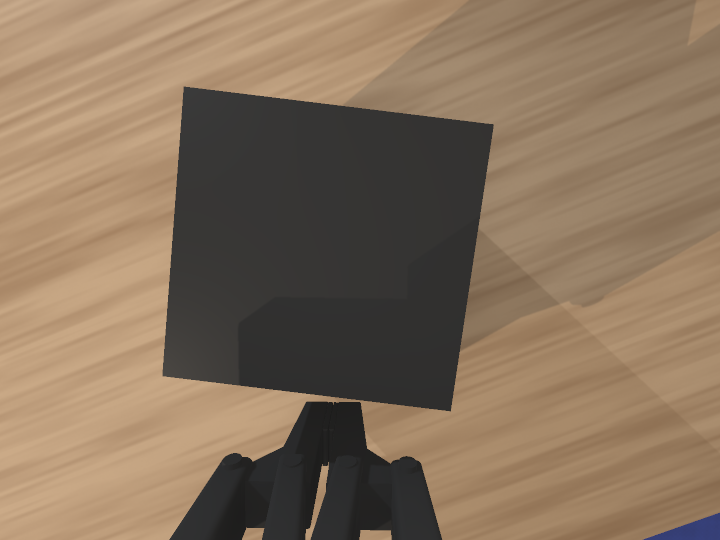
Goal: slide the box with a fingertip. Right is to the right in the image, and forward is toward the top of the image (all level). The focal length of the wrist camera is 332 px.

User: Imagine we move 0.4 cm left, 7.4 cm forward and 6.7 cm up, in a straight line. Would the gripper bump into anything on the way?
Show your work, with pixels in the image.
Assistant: Path of the gripper's tip: (333, 417) to (260, 171)
Height above the table: 1.8 cm to 8.6 cm
After 3.0 cm, a finger hits the box at (383, 401).
Answer: Yes.

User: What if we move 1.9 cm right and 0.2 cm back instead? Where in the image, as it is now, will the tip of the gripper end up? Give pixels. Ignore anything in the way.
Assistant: (386, 422)

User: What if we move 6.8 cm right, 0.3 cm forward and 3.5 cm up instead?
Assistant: (585, 479)

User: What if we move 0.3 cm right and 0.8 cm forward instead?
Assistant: (341, 395)

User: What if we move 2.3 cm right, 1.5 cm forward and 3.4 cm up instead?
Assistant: (411, 431)
